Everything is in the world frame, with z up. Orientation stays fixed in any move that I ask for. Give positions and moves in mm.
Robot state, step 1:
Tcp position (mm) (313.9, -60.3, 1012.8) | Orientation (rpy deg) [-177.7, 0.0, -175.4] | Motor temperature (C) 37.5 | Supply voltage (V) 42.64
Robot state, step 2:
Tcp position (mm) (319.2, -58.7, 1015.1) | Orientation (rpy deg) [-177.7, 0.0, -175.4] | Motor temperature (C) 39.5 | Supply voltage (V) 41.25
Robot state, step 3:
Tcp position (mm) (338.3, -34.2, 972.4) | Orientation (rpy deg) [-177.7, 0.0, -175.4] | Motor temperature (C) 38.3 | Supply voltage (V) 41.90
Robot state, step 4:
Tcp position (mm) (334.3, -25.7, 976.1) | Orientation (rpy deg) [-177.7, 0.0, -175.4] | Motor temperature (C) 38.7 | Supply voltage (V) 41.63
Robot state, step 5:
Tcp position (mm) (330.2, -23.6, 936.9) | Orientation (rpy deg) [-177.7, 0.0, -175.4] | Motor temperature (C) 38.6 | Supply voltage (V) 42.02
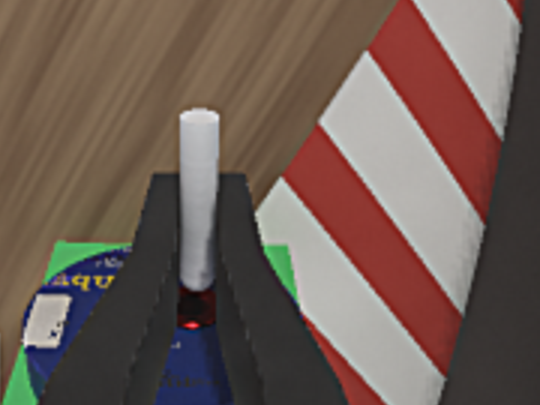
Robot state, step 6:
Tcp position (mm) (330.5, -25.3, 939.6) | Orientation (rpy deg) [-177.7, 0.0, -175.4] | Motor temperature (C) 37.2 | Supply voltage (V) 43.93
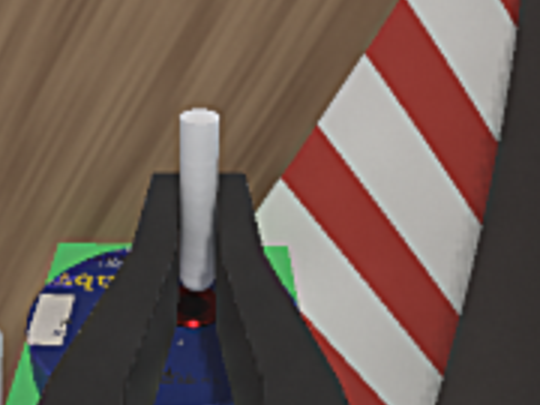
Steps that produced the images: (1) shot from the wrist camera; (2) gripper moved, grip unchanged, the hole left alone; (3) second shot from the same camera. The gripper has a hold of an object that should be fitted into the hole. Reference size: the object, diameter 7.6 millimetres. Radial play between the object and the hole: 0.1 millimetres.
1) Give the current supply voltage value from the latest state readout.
43.93 V
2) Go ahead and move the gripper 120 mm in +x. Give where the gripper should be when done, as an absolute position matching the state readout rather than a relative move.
(450.5, -25.3, 939.6)
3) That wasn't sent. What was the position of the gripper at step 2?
(319.2, -58.7, 1015.1)
